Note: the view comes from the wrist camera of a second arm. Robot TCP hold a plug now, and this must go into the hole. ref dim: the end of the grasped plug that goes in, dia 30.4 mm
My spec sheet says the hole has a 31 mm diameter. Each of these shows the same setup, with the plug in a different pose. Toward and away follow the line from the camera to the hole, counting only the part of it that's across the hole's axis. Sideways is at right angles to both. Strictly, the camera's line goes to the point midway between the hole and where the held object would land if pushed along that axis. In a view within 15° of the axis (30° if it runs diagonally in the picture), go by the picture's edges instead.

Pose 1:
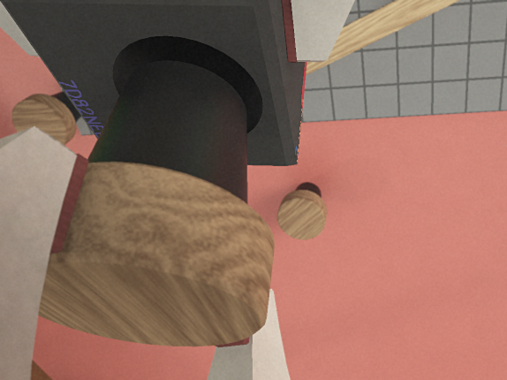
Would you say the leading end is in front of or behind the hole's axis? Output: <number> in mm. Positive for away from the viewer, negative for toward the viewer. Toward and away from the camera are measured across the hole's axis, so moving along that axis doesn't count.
0.0
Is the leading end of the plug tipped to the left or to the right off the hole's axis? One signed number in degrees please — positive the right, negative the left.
0

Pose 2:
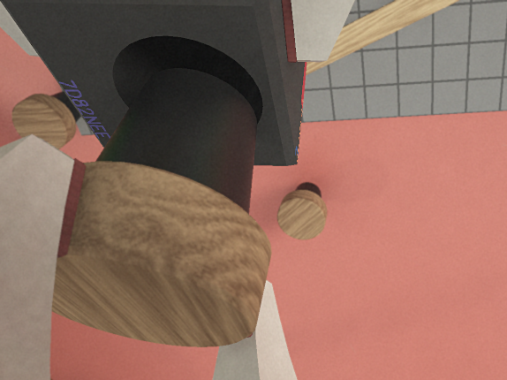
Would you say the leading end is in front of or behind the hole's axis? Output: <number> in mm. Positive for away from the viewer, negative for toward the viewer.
+2.3
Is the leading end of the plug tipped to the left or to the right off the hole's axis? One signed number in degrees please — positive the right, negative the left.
+5

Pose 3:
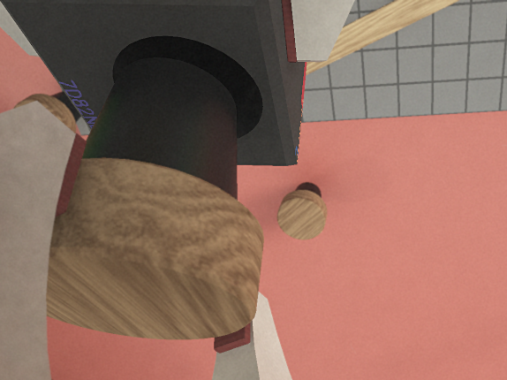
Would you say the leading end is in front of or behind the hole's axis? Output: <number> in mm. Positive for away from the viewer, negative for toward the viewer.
+1.7
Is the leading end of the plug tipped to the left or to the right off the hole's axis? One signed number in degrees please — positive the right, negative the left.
-1

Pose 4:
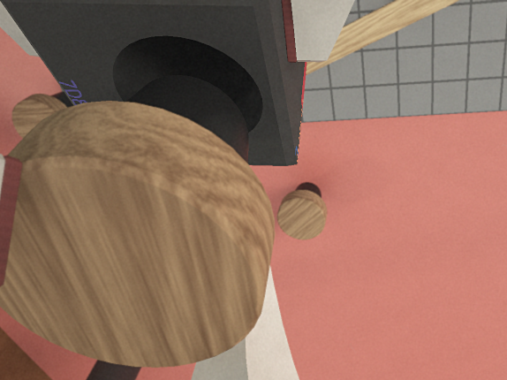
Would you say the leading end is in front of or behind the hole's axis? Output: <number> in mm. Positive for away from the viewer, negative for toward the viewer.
+2.6
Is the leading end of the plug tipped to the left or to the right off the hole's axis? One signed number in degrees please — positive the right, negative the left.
+7

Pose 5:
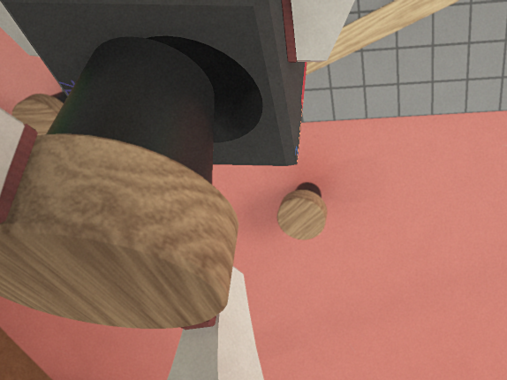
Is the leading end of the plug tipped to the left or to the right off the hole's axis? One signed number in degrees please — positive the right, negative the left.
0

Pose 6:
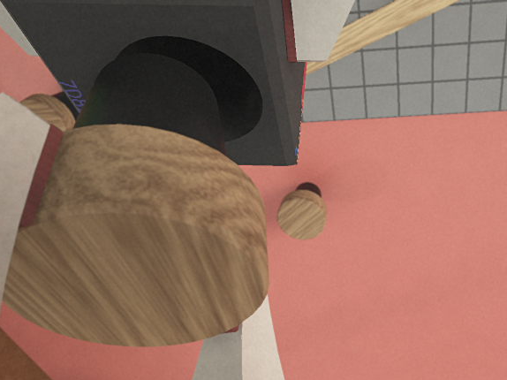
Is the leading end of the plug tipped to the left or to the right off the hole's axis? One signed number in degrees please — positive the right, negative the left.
-5

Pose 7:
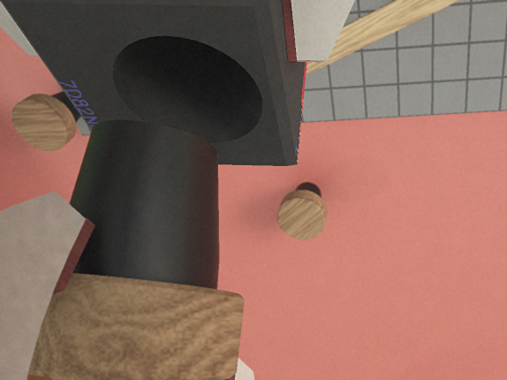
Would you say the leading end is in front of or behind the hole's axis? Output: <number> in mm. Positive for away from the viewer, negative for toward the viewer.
+4.2
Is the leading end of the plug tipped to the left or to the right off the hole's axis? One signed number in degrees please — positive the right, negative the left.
-5
